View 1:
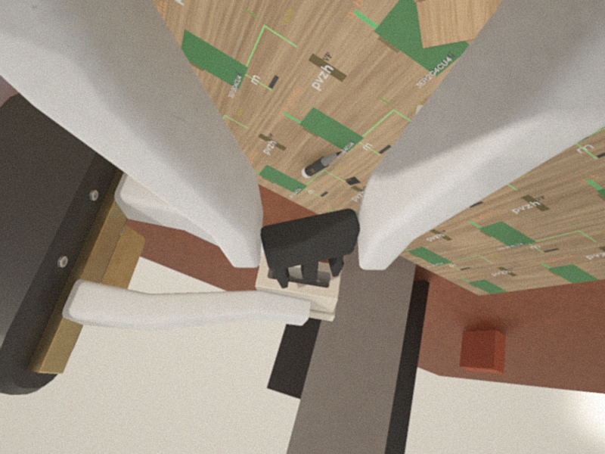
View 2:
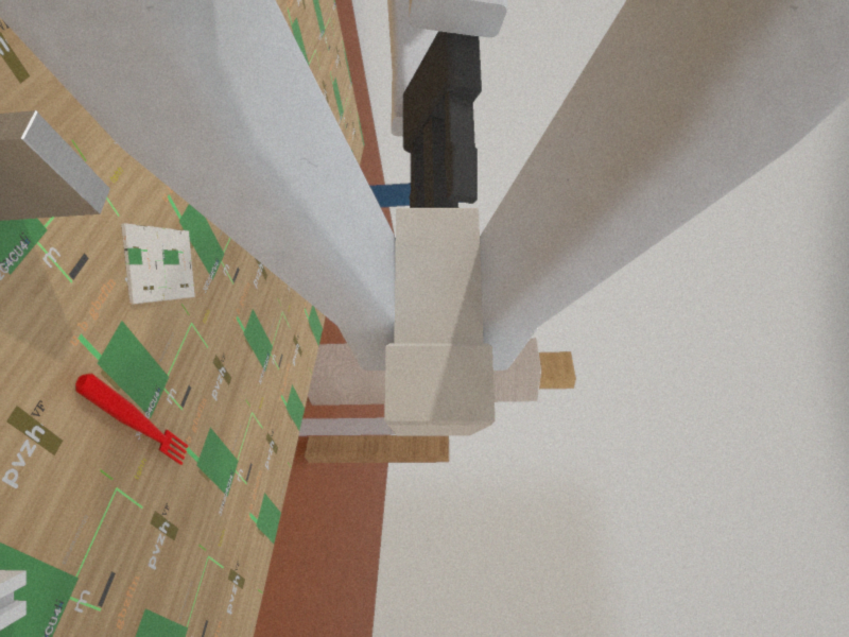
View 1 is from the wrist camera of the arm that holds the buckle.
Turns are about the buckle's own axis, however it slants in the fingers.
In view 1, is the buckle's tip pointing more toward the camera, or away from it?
Away
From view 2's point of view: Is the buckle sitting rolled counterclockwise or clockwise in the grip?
Clockwise
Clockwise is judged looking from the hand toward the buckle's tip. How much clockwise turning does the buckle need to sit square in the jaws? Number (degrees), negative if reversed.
14
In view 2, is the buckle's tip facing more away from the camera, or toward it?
Toward
